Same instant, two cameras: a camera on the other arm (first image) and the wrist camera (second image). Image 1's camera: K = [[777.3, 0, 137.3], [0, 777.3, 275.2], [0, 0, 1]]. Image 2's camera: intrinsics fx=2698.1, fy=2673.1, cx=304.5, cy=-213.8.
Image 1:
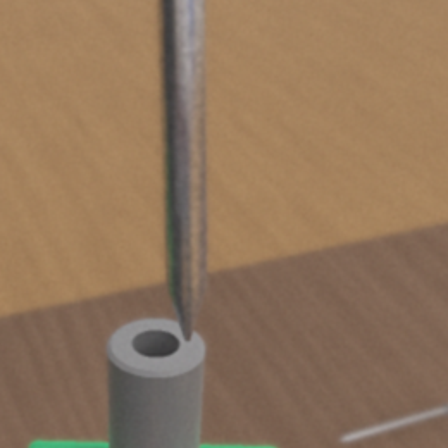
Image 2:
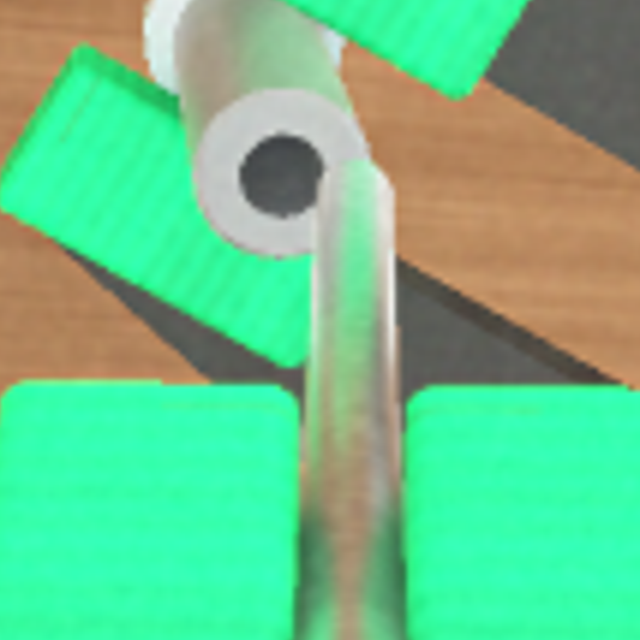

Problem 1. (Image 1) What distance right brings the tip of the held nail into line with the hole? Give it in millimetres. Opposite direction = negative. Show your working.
Tip at [187, 340], hole at [155, 343]
Gap along the axis ≈ 2.1 mm
Pushed straight in, it lands at [186, 359]
Its miss has a component of 31.4 px right
Scale that way ≈ 11.05 px/mm
Offset = 31.4 / 11.05 = 2.8 mm
So: -2.8
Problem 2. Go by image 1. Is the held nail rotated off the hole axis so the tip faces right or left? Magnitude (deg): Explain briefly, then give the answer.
Tip at [187, 340]
20 mm back along its center line: [183, 114]
If it were straight, that would be at [197, 121]
The difference has a component of 14.2 px left
At about 13.18 px/mm, that's 14.2 / 13.18 = 1.1 mm
Its rear end leans asin(1.1 / 20) = 3° that way, so its tip points right
So: right, 3 degrees
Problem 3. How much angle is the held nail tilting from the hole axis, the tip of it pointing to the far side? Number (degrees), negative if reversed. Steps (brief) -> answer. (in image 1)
Tip at [187, 340]
20 mm back along its center line: [183, 114]
If it were straight, that would be at [197, 121]
The difference has a component of 8.2 px to the far side
At about 4.34 px/mm, that's 8.2 / 4.34 = 1.9 mm
Its rear end leans asin(1.9 / 20) = 5° that way, so its tip points to the near side
So: -5
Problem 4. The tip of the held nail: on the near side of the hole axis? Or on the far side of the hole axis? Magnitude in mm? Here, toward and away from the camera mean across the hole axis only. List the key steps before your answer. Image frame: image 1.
Image 1: tip at [187, 340], hole at [155, 343]
Image 2: tip at [354, 163], hole at [282, 176]
Let g be the gap along the axis, d the offset away from image 1's camera, and s the offset to the right in image 1
s ≈ 2.8 mm
In image 1 it looks 0.4 mm out along the axis: 0.82 g + 0.58 d - 0.01 s = 0.4
In image 2 it looks 0.4 mm out along the axis: 0.3 g - 0.7 d - 0.64 s = 0.4
Solving: g = 2.1 mm, d = -2.2 mm
So: near side, 2.2 mm
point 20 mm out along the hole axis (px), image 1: [160, 136]
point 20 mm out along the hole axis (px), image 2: [319, 307]
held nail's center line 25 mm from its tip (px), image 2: [352, 332]
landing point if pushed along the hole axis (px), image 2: [349, 152]
